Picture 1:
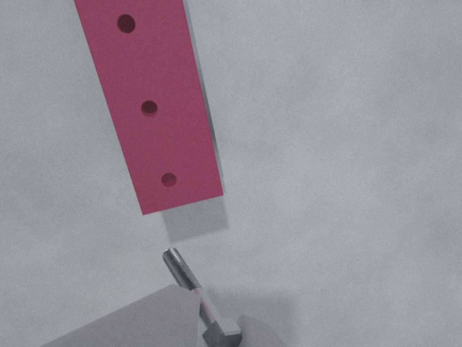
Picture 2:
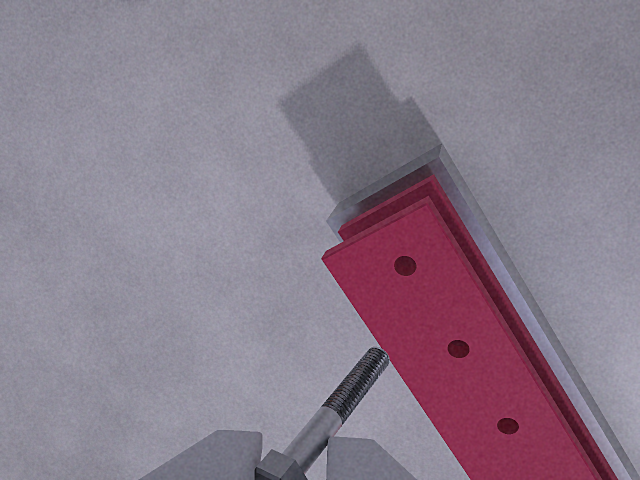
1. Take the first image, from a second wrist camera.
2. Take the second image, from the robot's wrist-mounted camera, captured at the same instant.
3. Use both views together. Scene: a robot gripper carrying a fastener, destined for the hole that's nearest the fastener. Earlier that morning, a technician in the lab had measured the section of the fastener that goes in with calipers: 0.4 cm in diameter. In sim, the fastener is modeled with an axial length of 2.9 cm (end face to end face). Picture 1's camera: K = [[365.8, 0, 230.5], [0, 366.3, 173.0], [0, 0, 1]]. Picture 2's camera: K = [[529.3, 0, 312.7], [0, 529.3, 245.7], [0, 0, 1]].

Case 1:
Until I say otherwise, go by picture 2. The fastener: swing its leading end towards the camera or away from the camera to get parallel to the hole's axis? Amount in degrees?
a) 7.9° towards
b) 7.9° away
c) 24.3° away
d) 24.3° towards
b
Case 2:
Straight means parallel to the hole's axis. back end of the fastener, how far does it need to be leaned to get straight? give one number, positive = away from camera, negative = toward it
-7.9°
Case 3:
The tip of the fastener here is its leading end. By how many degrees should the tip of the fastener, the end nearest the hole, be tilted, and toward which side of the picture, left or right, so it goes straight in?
16.3° to the left
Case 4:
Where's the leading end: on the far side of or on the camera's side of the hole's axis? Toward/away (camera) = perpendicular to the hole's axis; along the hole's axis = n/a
camera's side
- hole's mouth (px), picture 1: (168, 179)
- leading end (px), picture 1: (169, 254)
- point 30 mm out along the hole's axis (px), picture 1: (172, 224)
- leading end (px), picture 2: (379, 356)
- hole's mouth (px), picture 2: (405, 266)
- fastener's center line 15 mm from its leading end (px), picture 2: (330, 417)
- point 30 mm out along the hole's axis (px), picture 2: (386, 336)
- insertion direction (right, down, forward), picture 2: [0.27, -0.39, 0.88]
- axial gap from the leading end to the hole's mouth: 0.0398 m
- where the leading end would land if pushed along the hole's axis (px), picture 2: (406, 256)
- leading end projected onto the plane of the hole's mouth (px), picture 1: (165, 186)
